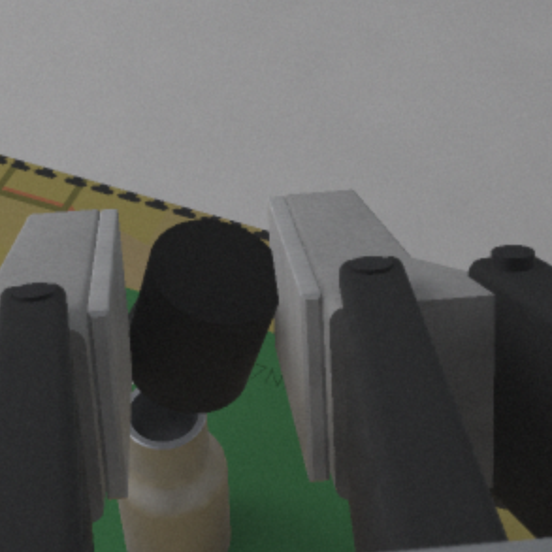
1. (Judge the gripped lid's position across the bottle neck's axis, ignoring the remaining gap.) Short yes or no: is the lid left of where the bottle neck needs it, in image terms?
No
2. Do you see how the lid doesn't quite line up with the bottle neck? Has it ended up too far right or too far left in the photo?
It's ended up too far right.
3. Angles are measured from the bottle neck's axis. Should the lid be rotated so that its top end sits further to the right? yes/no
no
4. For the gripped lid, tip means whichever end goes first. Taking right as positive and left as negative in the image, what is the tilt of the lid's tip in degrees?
-14°
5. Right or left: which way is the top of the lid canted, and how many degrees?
Right, 14 degrees
